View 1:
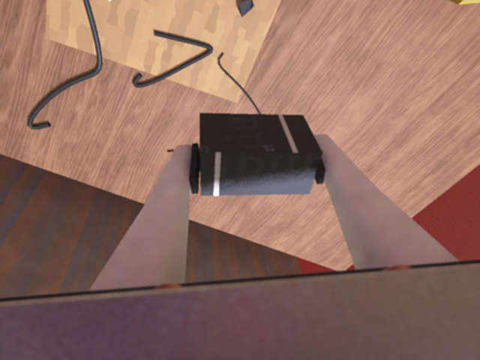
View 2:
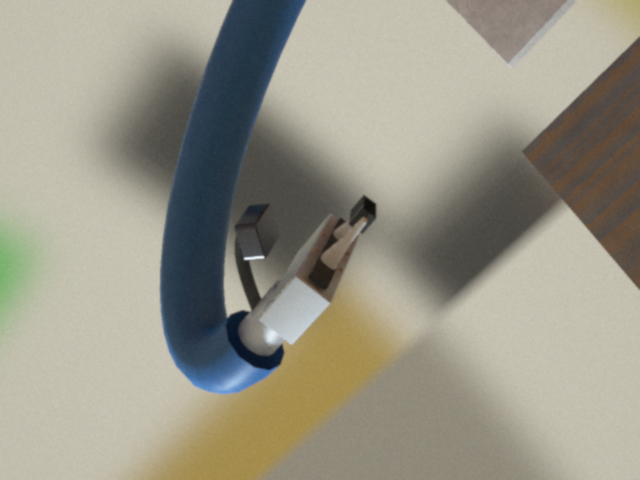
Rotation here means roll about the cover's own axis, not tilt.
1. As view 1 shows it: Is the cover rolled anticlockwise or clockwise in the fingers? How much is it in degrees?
7.8 deg clockwise

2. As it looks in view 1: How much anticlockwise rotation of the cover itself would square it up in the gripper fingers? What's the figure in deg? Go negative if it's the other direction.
7.8

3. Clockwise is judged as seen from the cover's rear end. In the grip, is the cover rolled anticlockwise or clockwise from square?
clockwise

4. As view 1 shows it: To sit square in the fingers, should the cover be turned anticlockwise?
yes
